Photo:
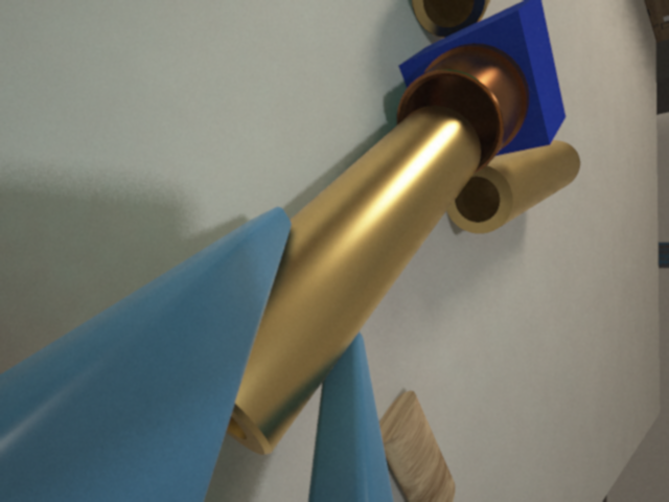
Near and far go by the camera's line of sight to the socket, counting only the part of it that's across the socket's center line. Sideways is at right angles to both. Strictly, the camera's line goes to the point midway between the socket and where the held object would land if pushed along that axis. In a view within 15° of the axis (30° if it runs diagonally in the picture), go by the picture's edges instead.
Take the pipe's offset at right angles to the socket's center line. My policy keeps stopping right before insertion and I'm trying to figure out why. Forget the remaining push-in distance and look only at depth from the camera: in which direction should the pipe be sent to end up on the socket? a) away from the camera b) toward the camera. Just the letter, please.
b

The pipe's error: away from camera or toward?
Away from the camera.

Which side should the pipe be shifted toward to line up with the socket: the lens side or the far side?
the lens side
